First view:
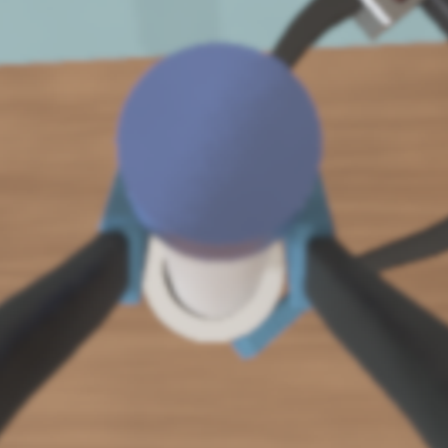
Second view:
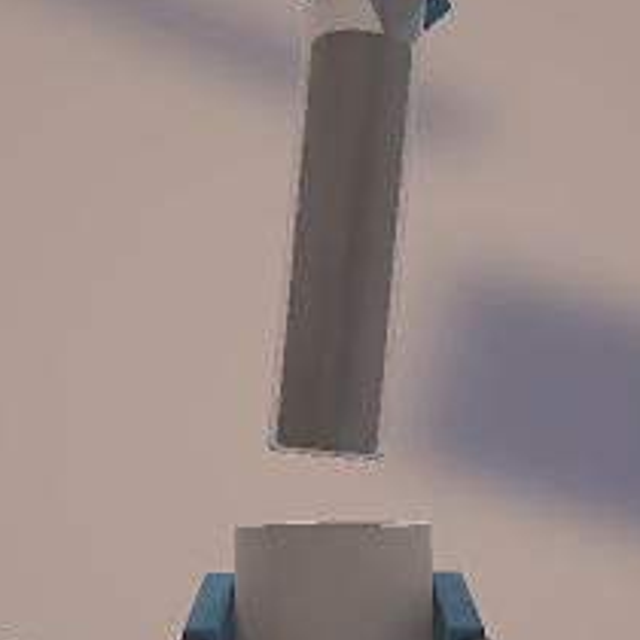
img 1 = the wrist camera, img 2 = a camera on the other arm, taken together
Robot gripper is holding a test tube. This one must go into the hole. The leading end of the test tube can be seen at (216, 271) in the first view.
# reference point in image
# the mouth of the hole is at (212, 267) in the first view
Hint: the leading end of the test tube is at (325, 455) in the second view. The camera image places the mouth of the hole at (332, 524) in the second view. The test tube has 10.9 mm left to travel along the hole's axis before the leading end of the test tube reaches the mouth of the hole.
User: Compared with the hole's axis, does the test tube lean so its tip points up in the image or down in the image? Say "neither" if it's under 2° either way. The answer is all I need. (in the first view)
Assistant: Down

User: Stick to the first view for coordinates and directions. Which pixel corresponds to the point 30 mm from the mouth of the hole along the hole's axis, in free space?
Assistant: (214, 266)

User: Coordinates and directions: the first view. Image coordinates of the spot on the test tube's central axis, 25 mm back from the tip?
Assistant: (216, 254)

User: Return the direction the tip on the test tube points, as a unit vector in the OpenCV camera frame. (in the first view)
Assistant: [0.00, 0.36, 0.93]

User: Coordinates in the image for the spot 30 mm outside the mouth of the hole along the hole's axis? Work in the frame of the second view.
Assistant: (331, 335)

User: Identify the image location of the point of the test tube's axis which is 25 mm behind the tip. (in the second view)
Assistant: (339, 298)

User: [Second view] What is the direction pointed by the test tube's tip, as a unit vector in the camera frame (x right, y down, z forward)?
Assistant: [-0.09, 1.00, -0.02]

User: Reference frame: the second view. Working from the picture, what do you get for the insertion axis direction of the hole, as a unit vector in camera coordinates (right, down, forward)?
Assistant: [0.01, 1.00, -0.08]

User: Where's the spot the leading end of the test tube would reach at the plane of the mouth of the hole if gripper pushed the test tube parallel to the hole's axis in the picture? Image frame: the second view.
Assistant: (325, 524)

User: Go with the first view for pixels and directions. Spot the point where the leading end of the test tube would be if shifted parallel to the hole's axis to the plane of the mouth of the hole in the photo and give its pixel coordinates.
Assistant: (215, 271)

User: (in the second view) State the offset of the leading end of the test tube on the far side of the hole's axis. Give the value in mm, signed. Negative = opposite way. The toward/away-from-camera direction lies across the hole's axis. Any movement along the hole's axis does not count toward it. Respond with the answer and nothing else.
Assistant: 0.0
